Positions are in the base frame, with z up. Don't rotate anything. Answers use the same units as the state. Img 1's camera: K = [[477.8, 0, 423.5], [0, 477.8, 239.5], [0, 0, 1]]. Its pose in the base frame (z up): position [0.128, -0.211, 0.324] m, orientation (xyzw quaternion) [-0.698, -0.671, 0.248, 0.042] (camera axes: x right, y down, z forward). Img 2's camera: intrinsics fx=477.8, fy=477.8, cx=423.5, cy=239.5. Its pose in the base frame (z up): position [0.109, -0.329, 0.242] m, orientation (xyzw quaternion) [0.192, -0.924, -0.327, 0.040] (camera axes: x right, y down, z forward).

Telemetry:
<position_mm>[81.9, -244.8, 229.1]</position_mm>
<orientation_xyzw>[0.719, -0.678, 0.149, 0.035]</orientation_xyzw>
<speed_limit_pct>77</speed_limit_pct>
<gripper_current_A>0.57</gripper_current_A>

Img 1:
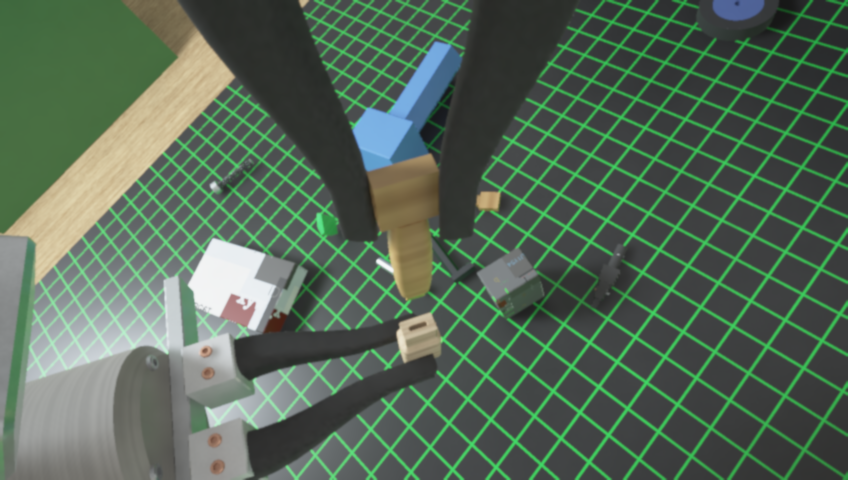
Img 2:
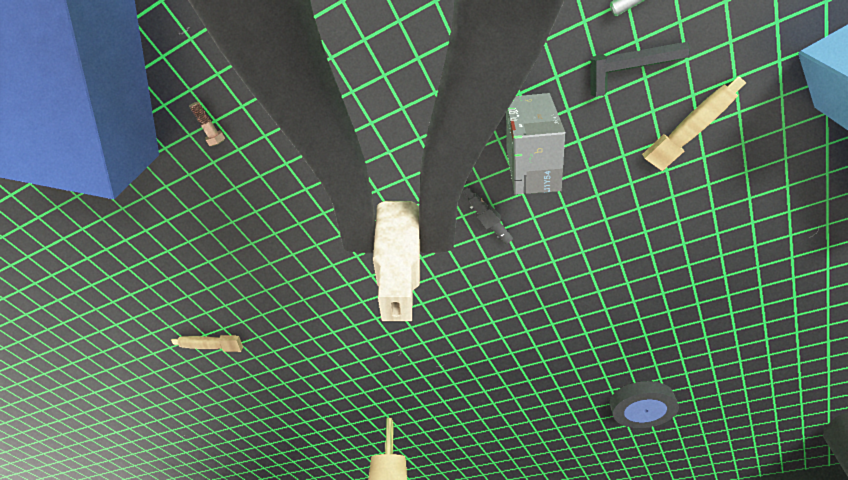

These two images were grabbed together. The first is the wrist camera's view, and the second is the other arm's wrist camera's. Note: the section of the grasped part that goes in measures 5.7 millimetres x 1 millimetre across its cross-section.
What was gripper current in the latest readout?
0.57 A
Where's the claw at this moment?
[81.9, -244.8, 229.1]
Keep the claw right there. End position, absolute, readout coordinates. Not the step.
[81.9, -244.8, 229.1]
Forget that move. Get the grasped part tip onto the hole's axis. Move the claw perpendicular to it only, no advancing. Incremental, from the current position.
[-0.3, -0.1, 0.0]
